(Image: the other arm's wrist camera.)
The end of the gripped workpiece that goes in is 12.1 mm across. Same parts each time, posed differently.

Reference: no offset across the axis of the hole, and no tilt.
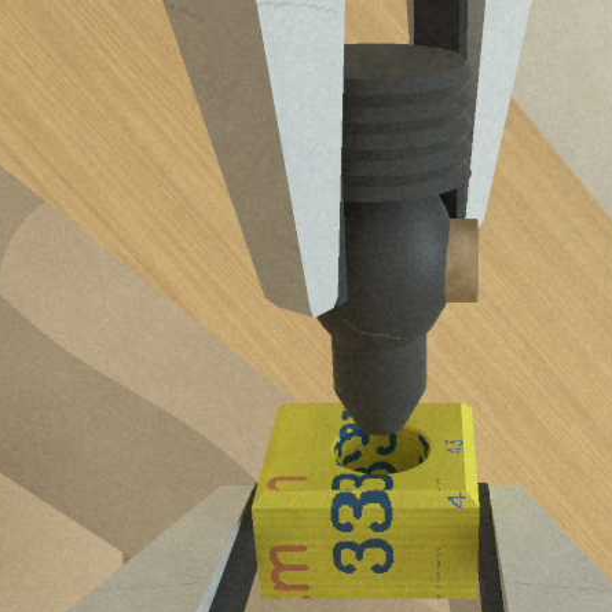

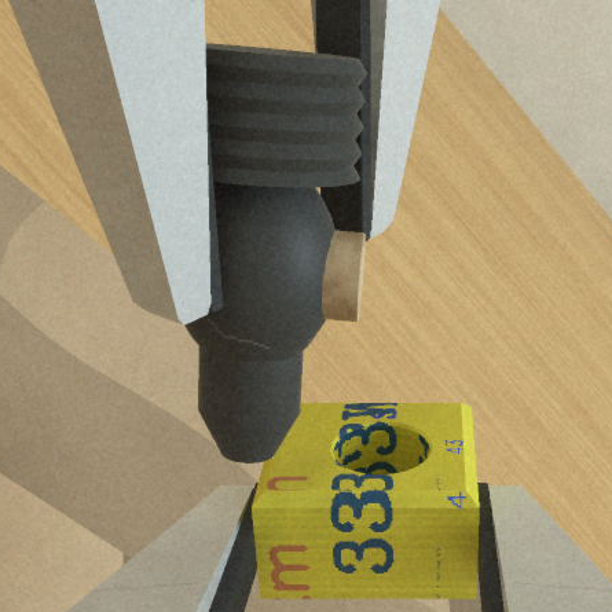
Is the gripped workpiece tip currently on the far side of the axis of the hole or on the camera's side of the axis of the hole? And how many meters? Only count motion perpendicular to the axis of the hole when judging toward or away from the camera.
0.0096 m to the camera's side

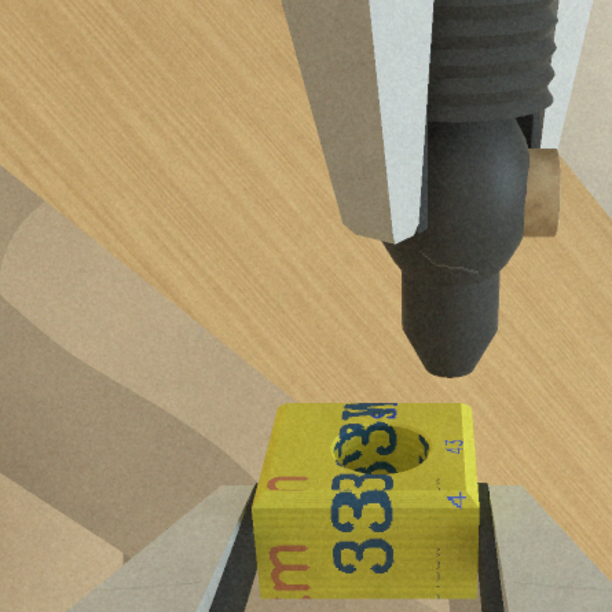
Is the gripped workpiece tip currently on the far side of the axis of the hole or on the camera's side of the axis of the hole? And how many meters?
0.0005 m to the camera's side

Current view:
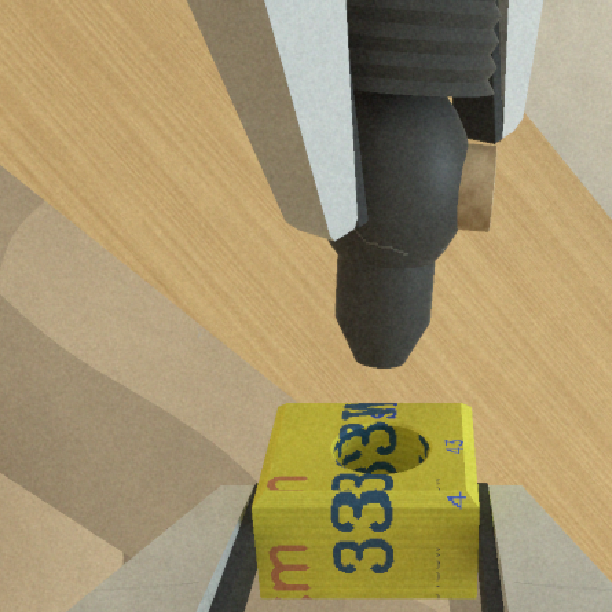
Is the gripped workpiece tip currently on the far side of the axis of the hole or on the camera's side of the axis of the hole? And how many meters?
0.0001 m to the camera's side

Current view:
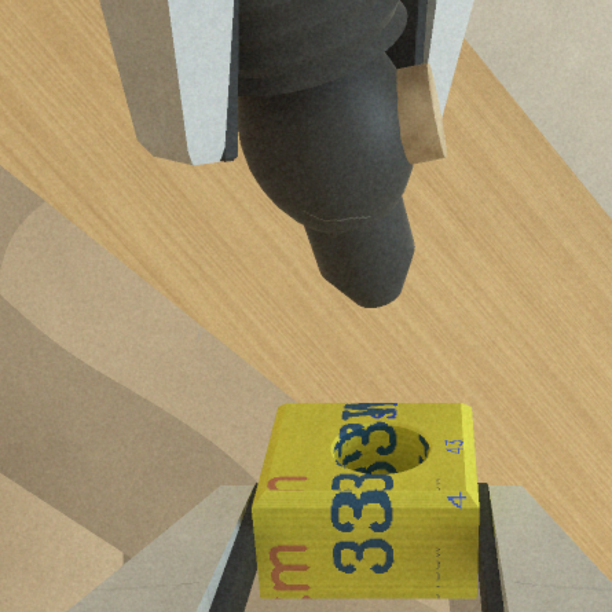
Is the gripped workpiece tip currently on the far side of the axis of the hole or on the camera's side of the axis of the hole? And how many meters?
0.0018 m to the far side

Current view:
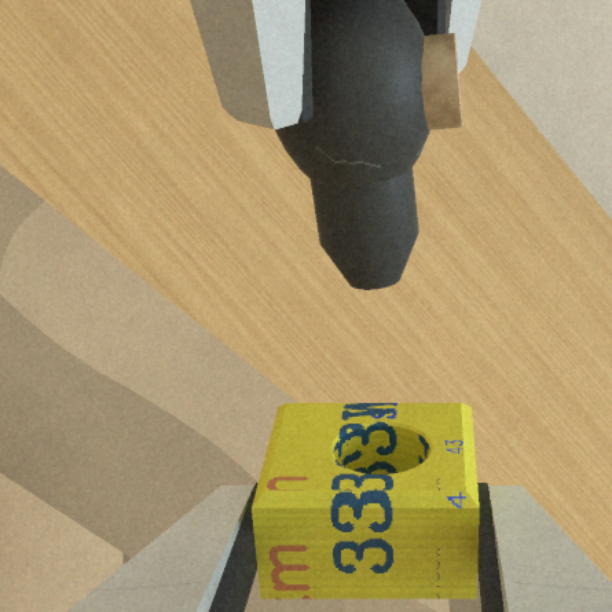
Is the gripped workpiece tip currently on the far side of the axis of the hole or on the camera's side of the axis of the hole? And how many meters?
0.0000 m

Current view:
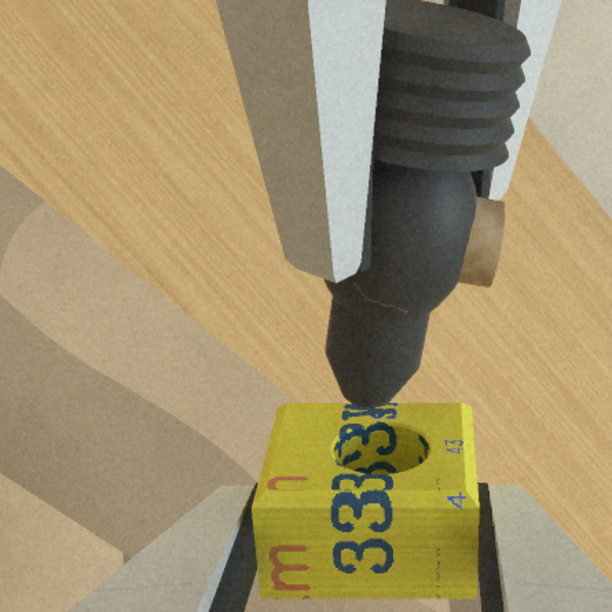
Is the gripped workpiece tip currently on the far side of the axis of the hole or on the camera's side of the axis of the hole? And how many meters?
0.0022 m to the camera's side

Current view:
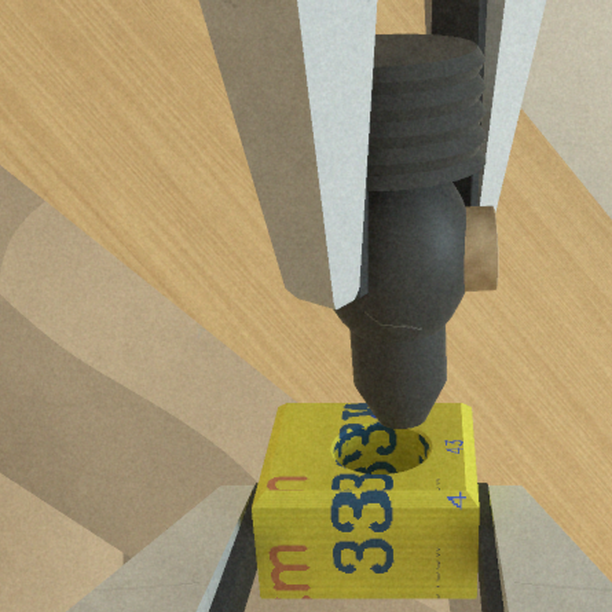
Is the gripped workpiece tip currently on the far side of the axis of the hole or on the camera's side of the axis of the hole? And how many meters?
0.0006 m to the camera's side
